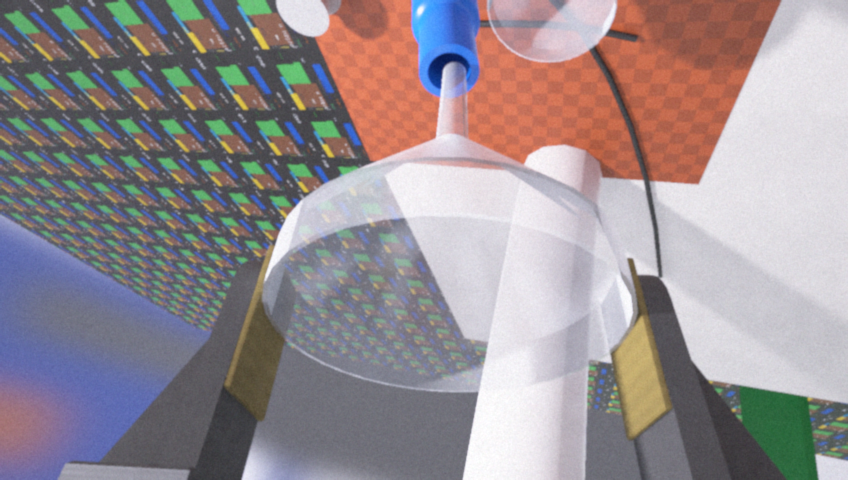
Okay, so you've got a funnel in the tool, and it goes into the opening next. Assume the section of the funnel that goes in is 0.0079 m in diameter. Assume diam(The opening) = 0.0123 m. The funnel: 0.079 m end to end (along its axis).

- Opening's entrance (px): [449, 72]
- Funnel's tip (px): [454, 72]
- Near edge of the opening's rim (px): [447, 52]
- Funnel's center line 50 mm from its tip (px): [450, 205]
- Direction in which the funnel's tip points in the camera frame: [0.05, -0.79, 0.61]
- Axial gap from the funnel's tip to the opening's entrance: 0.4 mm
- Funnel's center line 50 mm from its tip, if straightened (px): [465, 205]
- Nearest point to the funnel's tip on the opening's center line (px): [449, 73]
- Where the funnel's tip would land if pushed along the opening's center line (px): [454, 71]
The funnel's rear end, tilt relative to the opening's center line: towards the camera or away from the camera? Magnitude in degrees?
0°
